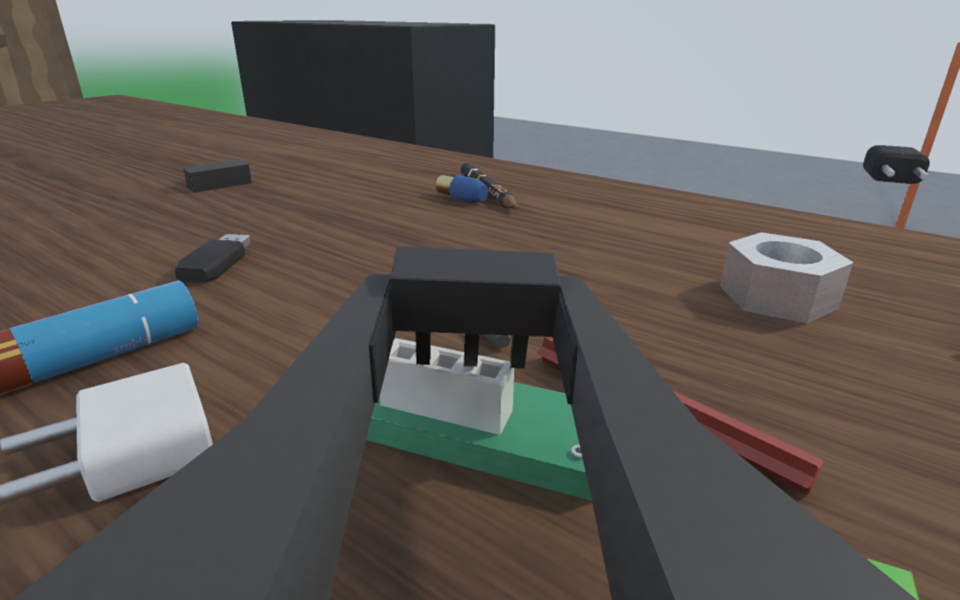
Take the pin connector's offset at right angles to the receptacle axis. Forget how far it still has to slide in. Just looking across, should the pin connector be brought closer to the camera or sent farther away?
farther away
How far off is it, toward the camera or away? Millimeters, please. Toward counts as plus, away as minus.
+3.0 mm
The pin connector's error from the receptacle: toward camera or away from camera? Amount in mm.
Toward camera, 3.0 mm.
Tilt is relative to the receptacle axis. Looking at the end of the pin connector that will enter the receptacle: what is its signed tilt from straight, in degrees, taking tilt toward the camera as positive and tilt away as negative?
-10°
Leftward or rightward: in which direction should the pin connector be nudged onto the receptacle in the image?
Leftward
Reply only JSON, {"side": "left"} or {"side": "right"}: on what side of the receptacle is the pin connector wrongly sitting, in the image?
{"side": "right"}
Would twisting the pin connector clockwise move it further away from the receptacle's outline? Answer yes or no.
No
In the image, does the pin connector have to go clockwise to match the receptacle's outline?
Yes.
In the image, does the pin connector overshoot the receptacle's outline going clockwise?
No.
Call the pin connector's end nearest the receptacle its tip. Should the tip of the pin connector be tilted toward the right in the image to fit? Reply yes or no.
yes
